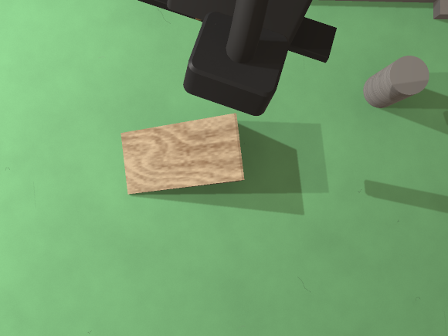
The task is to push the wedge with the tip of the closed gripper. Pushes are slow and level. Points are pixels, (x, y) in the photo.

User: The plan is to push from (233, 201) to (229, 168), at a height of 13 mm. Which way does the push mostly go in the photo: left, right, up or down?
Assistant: up

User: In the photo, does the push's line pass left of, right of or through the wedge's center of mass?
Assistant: Right of it

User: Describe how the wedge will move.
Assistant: It slides, and turns counterclockwise by about 20° (seen from above).
